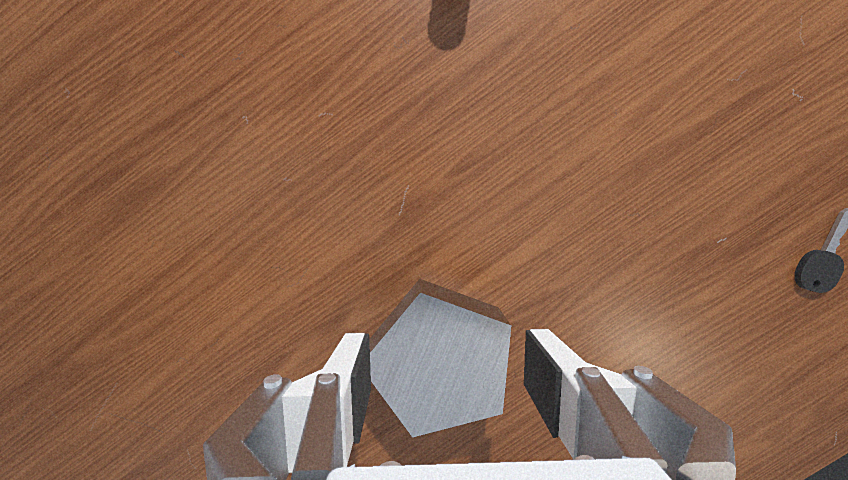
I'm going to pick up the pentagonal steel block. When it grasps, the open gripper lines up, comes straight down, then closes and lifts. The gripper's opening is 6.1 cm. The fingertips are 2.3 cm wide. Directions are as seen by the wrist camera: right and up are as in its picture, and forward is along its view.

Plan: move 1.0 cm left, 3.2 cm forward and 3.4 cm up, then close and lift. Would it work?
No.
